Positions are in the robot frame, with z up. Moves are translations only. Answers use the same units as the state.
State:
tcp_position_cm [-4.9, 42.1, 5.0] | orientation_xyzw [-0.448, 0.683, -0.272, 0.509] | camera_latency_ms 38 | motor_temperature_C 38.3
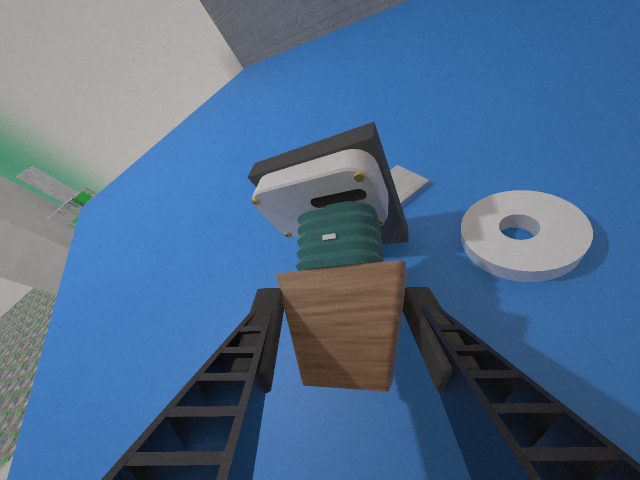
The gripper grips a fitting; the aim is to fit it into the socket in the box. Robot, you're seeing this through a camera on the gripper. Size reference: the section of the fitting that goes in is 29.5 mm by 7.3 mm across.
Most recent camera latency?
38 ms
